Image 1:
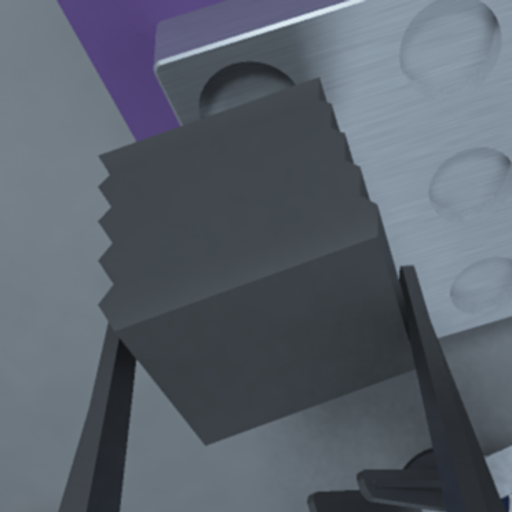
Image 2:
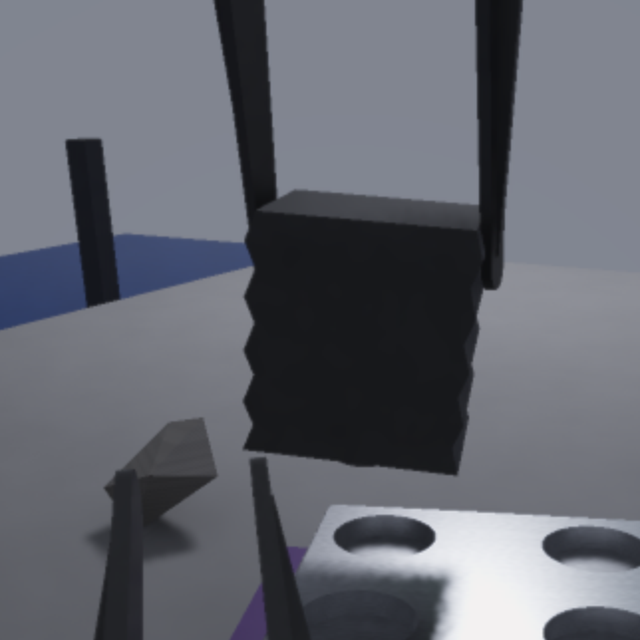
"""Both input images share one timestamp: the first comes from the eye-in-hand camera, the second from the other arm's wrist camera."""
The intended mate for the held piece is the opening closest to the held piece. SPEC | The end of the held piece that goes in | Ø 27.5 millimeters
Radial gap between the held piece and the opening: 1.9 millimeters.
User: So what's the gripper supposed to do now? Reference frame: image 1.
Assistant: Swing the held piece's back end 5 degrees to the left, pivoting on its tip. Move the held piece 5.5 mm to the right and 4.6 mm toward the viewer. Then slide it straight in.
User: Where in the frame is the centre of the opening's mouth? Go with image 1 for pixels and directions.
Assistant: (252, 112)
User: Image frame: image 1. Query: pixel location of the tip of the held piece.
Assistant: (239, 174)
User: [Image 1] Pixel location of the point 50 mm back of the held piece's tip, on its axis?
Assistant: (268, 293)
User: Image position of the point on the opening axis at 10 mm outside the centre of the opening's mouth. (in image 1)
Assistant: (254, 129)
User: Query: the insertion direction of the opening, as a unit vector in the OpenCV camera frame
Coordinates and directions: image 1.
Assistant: [-0.19, -0.71, 0.68]
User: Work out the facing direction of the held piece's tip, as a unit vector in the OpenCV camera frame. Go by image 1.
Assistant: [-0.27, -0.70, 0.66]
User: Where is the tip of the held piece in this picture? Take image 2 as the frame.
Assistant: (360, 457)
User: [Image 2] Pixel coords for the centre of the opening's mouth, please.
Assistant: (384, 535)
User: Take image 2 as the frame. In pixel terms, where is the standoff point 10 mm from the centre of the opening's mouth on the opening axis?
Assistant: (384, 505)
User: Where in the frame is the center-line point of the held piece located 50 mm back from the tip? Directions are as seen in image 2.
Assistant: (372, 282)
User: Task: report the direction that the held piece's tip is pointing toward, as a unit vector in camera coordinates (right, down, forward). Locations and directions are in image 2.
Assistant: [-0.06, 0.89, 0.45]
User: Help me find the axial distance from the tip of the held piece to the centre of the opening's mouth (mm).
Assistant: 26.1 mm
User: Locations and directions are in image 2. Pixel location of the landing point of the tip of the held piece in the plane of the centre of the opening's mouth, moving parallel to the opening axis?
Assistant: (361, 538)
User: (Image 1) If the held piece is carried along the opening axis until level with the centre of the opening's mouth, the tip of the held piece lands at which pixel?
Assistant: (235, 126)
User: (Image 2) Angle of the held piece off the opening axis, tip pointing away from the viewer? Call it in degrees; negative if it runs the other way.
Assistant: +2
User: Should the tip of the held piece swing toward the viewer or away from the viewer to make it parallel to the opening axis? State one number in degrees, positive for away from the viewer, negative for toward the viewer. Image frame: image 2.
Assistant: -2
